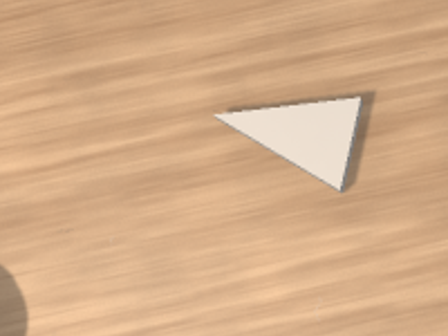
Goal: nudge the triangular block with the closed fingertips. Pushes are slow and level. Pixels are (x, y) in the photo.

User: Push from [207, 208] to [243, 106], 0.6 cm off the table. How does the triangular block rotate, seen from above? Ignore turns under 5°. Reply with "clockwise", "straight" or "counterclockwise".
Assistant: clockwise

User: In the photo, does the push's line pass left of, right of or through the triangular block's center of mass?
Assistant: Left of it

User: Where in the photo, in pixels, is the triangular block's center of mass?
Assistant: [306, 136]

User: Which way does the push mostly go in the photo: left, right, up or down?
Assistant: up
